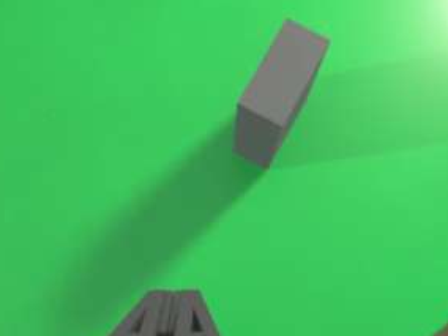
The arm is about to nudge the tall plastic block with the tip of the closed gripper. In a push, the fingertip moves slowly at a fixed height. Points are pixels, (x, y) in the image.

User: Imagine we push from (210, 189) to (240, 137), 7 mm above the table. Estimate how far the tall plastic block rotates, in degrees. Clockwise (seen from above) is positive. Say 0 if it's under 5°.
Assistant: 11

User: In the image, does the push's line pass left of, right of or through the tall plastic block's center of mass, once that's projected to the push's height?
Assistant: Left of it

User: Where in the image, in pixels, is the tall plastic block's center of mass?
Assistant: (275, 102)

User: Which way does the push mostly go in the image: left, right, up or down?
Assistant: up
